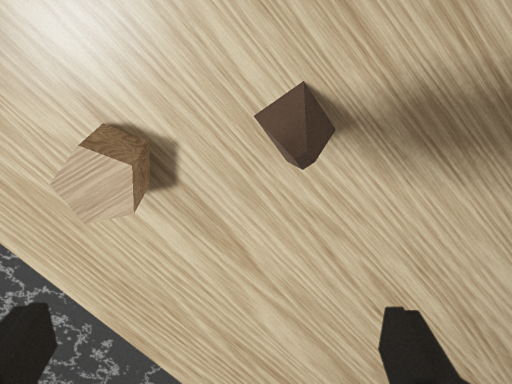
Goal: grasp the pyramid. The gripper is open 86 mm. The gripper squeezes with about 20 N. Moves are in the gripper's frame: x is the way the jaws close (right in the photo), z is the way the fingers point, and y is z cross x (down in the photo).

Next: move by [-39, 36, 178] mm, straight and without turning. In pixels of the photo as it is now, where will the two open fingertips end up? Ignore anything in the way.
[117, 179] and [247, 180]

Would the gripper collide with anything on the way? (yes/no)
yes

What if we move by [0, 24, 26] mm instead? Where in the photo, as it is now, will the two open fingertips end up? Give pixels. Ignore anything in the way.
[98, 326] and [352, 329]

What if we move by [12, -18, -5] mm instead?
[80, 279] and [445, 283]

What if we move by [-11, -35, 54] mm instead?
[69, 133] and [321, 135]
